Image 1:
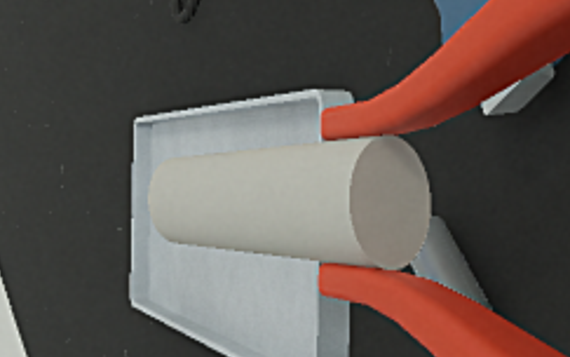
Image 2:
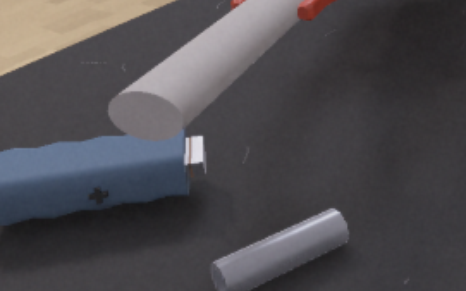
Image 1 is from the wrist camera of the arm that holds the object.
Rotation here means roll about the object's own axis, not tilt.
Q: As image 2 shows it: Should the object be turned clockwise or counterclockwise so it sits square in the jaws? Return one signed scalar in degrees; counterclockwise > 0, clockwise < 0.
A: 4
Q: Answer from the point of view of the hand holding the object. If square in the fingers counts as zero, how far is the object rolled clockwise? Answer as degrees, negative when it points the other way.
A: -4
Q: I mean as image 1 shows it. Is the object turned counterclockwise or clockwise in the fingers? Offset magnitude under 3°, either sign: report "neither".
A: counterclockwise
